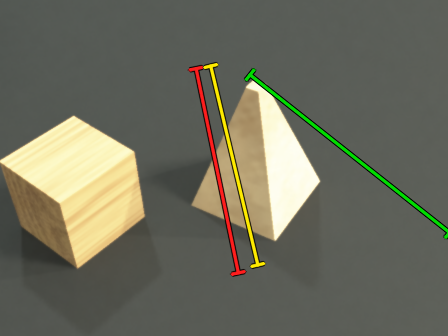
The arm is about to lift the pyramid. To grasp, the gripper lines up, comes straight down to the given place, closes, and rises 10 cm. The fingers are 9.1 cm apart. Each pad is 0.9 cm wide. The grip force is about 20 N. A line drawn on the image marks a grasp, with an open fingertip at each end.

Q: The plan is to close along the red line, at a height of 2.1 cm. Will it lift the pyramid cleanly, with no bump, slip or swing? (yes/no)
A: no
